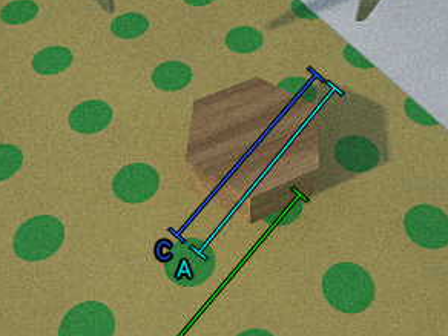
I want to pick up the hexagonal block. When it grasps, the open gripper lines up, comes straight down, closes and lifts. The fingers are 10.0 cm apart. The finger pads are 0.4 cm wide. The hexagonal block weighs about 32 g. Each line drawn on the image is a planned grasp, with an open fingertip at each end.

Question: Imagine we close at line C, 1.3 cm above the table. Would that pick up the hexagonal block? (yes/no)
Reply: yes
